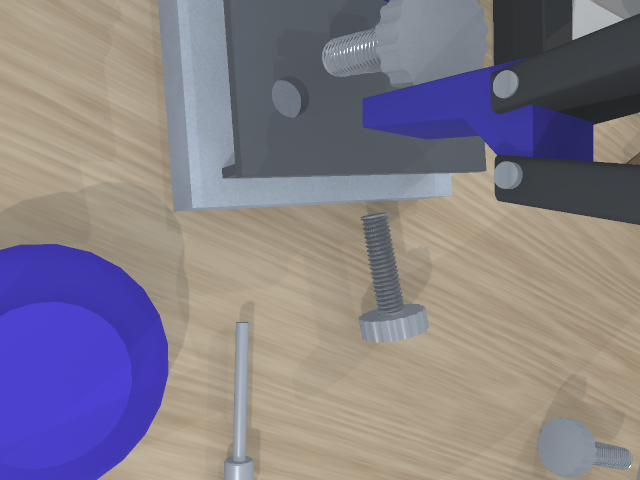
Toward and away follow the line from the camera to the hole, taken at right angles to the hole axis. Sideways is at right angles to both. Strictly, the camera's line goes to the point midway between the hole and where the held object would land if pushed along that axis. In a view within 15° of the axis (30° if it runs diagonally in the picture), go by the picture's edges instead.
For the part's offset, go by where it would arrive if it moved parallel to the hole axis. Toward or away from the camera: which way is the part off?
Away from the camera
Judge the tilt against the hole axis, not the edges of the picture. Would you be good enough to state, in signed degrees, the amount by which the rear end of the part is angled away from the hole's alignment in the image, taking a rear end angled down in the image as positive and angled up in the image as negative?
+9°
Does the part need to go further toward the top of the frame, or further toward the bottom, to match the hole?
Further toward the bottom
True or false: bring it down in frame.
True
